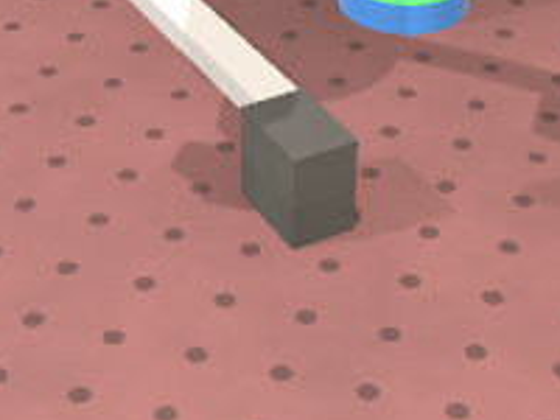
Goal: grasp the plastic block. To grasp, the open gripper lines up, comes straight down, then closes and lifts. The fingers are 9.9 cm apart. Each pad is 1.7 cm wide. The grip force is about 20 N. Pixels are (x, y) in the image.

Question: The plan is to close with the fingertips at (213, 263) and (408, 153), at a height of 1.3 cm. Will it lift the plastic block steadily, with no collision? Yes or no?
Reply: Yes
